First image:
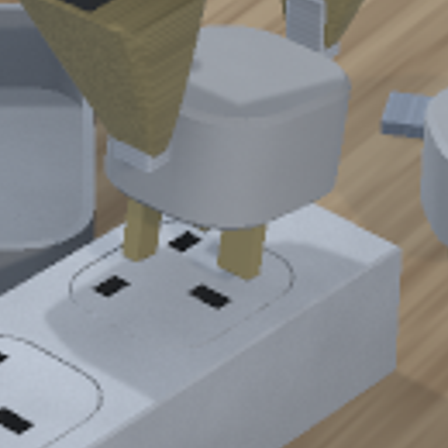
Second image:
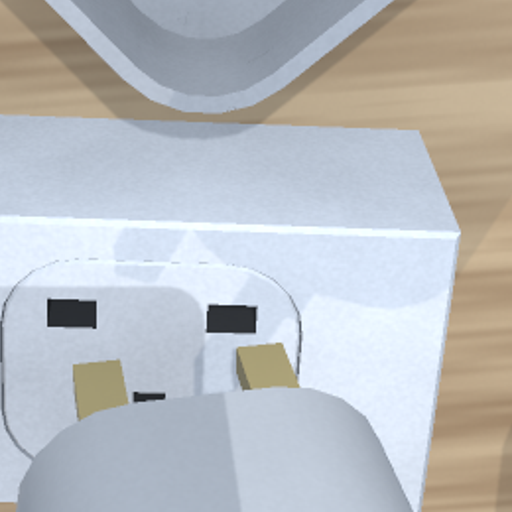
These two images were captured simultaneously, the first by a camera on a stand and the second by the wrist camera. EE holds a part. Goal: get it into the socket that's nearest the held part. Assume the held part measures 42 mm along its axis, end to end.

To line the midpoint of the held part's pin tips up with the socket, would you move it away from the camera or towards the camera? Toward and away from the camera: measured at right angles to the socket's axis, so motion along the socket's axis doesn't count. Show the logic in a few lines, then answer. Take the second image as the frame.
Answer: The second image: leading end at (178, 420), socket at (149, 373)
The first image: leading end at (209, 258), socket at (182, 282)
Let g be the gap along the axis, d the offset away from the second image's camera, and s the offset to the right in the second image
s ≈ 4.2 mm
In the second image it looks 6.1 mm out along the axis: 0.6 g + 0.8 d - 0.02 s = 6.1
In the first image it looks 4.9 mm out along the axis: 0.82 g - 0.38 d + 0.43 s = 4.9
Solving: g = 5.5 mm, d = 3.6 mm
Answer: Towards
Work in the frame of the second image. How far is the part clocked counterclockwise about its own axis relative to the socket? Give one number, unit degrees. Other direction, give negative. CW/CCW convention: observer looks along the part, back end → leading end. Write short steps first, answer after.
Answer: Across its leading end, its midline runs from (75, 432) to (278, 409)
Matched to the socket, that would run from (75, 429) to (278, 412)
So it's rolled about 2° counterclockwise
Answer: 2
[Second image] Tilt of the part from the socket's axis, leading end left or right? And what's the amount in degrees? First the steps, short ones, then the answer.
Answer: Leading end at (178, 420)
10 mm back along its center line: (190, 471)
If it were straight, that would be at (177, 472)
The difference has a component of 13.1 px right
At about 7.72 px/mm, that's 13.1 / 7.72 = 1.7 mm
Its back end leans asin(1.7 / 10) = 10° that way, so its leading end points left
Answer: 10° left
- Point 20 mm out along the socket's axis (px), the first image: (182, 200)
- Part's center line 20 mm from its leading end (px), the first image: (221, 170)
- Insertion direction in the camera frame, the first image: [-0.04, 0.81, 0.59]
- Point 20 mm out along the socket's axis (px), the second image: (145, 474)
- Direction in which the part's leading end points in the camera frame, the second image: [-0.17, -0.36, 0.92]
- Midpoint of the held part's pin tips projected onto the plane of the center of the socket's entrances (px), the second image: (178, 395)
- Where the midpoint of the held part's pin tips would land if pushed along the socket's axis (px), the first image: (208, 280)
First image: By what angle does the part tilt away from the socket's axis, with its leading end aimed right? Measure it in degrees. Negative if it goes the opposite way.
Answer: -6
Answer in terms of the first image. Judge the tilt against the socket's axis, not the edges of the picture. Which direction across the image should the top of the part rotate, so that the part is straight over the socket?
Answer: Left
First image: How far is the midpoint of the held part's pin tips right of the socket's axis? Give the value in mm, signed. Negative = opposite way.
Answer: 5.4
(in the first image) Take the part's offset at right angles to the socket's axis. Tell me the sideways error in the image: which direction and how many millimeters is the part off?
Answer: Right, 5.4 mm
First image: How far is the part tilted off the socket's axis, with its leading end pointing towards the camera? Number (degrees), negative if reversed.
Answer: 7
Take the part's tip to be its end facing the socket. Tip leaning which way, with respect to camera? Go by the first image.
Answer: Toward the camera.
